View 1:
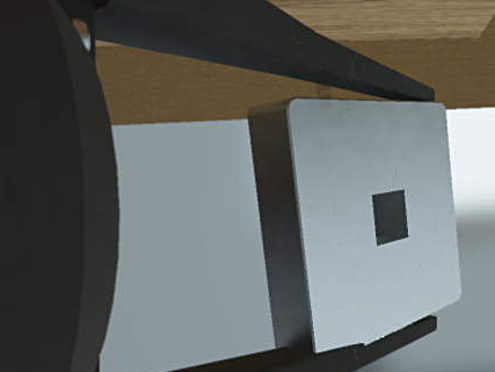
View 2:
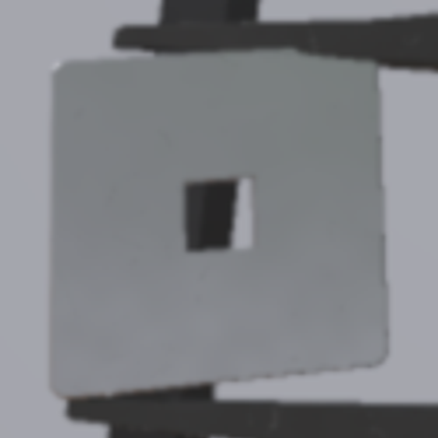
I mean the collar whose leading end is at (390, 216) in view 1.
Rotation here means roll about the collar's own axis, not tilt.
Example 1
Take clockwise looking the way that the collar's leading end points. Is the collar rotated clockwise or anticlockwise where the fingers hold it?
clockwise

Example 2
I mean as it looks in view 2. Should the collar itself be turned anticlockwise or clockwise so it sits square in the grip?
clockwise

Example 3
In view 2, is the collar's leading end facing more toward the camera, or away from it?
toward

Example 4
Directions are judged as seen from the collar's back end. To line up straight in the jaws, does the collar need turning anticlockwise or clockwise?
anticlockwise

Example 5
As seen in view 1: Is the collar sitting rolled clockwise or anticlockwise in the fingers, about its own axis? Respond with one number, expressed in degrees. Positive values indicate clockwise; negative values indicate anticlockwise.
-7
